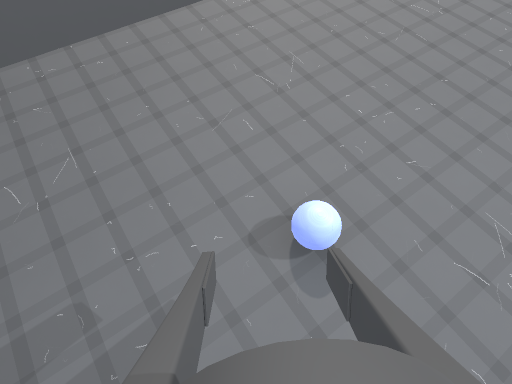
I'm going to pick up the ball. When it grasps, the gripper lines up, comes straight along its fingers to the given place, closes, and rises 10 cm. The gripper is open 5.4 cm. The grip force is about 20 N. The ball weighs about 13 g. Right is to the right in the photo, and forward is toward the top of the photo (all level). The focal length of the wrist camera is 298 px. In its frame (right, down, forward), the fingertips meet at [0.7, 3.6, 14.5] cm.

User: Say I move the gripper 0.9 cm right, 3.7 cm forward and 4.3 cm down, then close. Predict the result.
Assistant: A finger hits the ball on the way in.
